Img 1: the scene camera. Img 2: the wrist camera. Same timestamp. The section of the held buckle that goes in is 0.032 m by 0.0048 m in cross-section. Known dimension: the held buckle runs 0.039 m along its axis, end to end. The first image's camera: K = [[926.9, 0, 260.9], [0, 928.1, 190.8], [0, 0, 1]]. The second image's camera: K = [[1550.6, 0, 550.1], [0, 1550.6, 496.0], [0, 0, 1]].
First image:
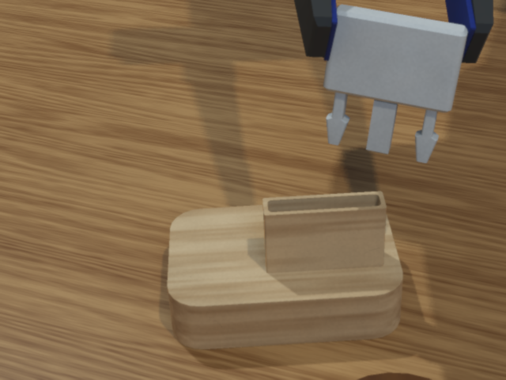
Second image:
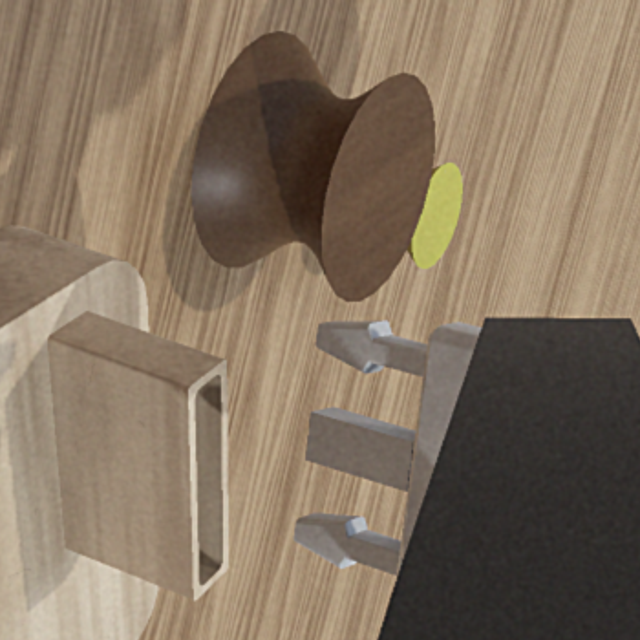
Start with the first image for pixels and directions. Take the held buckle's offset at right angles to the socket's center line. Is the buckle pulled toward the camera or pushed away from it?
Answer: pushed

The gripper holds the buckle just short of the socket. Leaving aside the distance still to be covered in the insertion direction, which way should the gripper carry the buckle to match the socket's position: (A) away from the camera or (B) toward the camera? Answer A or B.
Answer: B

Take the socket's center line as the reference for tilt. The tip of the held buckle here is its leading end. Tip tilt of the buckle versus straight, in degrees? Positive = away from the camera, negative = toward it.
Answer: -6°

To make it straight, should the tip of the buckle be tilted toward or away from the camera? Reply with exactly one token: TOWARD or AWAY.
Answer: AWAY

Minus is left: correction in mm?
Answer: -15.4 mm

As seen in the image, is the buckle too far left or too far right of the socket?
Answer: Too far right

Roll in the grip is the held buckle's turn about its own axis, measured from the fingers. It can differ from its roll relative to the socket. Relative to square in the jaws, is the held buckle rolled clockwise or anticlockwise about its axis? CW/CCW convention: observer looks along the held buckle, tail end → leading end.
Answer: Clockwise

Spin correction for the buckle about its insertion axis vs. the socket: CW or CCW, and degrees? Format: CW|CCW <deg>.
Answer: CCW 19

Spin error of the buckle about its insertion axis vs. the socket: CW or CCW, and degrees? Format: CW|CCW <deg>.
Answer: CW 19
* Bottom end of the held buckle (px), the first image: (378, 149)
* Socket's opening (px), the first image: (323, 203)
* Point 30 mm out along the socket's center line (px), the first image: (324, 115)
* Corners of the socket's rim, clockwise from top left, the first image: (267, 200), (378, 193), (381, 205), (268, 212)
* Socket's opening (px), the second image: (209, 484)
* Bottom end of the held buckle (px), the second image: (316, 432)
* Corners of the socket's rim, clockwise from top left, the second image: (194, 392), (221, 371), (223, 566), (199, 590)
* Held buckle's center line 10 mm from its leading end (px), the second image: (381, 452)
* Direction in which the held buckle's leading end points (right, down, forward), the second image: [-0.87, -0.26, 0.41]
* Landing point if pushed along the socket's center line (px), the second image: (203, 391)
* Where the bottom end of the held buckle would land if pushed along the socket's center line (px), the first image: (376, 198)

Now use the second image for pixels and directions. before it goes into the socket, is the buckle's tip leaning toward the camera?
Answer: no
